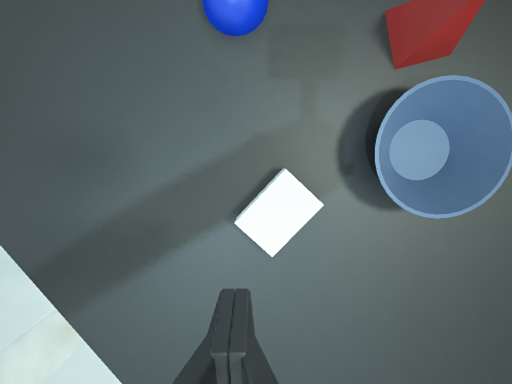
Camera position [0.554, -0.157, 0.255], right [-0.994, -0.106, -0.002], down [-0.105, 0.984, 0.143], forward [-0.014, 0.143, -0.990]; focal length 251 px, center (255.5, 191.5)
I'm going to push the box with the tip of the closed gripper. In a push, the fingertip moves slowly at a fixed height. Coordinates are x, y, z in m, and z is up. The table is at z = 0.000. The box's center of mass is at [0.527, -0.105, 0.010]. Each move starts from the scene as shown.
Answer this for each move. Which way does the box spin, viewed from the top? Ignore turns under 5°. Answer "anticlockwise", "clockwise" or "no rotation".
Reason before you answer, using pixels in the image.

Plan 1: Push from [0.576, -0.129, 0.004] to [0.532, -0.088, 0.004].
Center of mass: [277, 211]
Path: [231, 181] to [270, 225]
Looking along the push, its line passes 0.016 m right of the center of mass.
Pushing on the right turns it counterclockwise.
Answer: anticlockwise

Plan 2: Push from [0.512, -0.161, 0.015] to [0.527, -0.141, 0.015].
Center of mass: [277, 211]
Path: [301, 155] to [282, 175]
Looking along the push, its line passes 0.022 m right of the center of mass.
Pushing on the right turns it counterclockwise.
Answer: anticlockwise

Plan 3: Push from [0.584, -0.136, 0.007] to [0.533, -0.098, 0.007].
Center of mass: [277, 211]
Path: [224, 173] to [270, 216]
Looking along the push, its line passes 0.009 m right of the center of mass.
Pushing on the right turns it counterclockwise.
Answer: anticlockwise

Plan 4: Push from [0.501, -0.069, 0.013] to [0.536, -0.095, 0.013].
Center of mass: [277, 211]
Path: [299, 248] to [268, 220]
Looking along the push, its line passes 0.013 m left of the center of mass.
Pushing on the left turns it clockwise.
Answer: clockwise

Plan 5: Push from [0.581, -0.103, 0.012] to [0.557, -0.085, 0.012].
Center of mass: [277, 211]
Path: [223, 208] to [245, 227]
Looking along the push, its line passes 0.034 m right of the center of mass.
Pushing on the right turns it counterclockwise.
Answer: anticlockwise

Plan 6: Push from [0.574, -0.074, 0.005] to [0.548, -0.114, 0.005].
Center of mass: [277, 211]
Path: [228, 234] to [257, 199]
Looking along the push, its line passes 0.023 m left of the center of mass.
Pushing on the left turns it clockwise.
Answer: clockwise
